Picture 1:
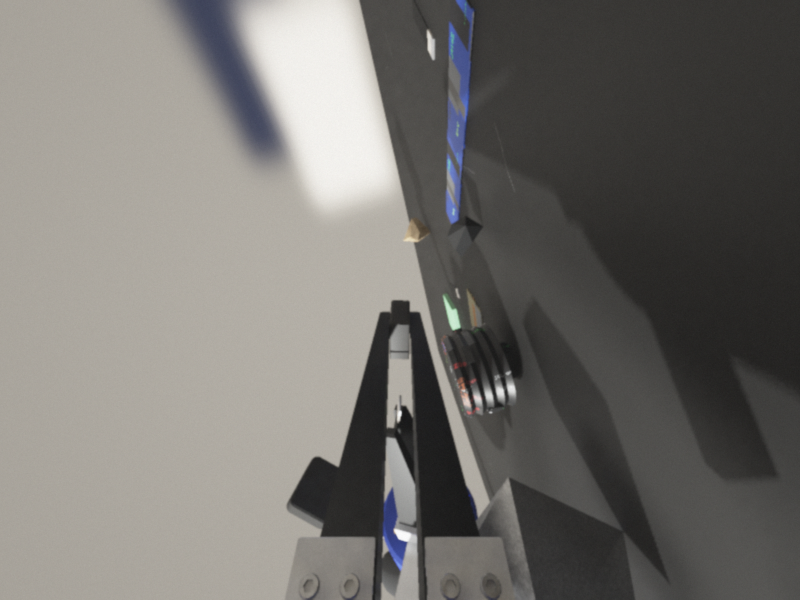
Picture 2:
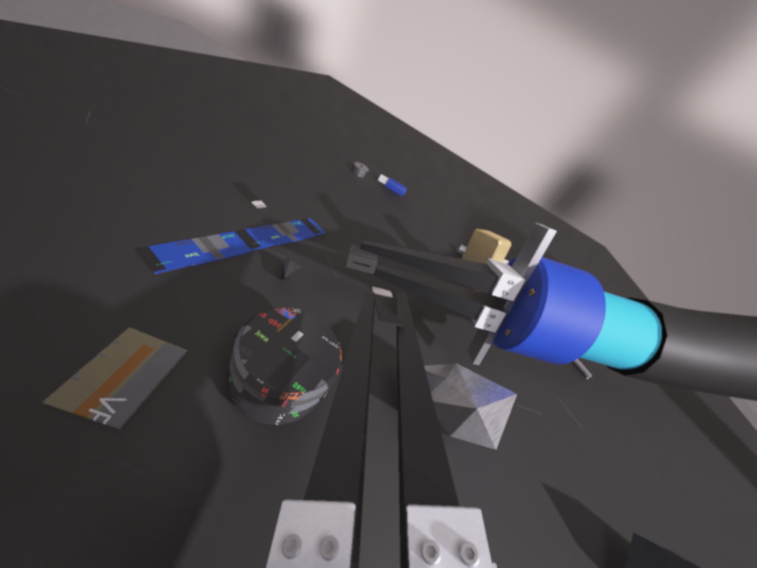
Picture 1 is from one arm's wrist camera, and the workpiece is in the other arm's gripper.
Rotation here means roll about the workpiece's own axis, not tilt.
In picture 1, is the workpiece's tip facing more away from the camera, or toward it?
toward

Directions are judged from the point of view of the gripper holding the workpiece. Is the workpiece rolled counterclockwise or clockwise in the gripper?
clockwise

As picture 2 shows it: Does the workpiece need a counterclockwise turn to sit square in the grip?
yes
